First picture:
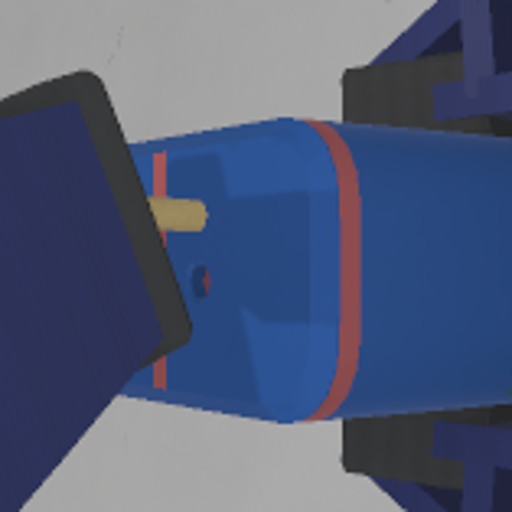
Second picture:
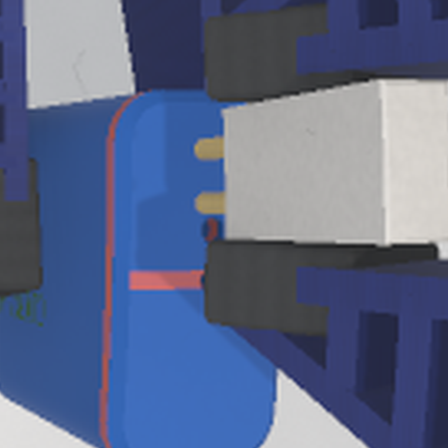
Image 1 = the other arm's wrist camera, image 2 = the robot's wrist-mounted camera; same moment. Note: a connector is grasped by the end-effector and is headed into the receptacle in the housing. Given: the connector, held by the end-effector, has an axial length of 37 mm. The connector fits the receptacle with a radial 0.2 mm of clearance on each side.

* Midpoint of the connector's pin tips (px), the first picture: x=174, y=218
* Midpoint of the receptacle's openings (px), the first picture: x=177, y=281
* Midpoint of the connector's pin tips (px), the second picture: x=204, y=176
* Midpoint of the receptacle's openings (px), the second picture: x=213, y=255
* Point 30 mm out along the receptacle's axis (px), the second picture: x=381, y=278
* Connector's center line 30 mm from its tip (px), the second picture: x=369, y=164
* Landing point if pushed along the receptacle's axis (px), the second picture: x=178, y=176
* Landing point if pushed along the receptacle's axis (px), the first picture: x=241, y=219

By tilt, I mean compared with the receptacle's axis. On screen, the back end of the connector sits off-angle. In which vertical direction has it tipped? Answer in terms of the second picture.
Up

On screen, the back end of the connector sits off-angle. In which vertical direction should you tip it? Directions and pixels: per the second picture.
Down

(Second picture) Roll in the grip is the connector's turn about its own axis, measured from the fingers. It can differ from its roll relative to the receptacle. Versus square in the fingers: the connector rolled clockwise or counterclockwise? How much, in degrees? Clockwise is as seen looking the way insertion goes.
Counterclockwise, 0.6°

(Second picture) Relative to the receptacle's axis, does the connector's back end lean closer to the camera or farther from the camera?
Closer

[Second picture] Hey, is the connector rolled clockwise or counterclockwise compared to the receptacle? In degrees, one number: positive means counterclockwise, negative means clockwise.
0.6

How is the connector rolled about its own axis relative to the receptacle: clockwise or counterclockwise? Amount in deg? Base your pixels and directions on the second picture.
Counterclockwise, 0.6°

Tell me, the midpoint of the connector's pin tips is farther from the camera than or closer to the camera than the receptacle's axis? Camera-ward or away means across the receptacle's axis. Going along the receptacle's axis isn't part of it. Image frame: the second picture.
Closer

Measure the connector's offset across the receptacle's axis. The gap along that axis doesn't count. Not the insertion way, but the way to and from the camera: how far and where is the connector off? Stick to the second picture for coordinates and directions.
5 mm too close to the camera

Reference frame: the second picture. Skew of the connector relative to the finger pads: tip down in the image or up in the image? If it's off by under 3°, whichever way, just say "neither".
neither

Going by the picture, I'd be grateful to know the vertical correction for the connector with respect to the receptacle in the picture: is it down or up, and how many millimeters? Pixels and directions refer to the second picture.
Down, 8 mm

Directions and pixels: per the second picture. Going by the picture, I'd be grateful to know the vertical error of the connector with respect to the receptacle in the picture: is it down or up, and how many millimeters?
Up, 8 mm
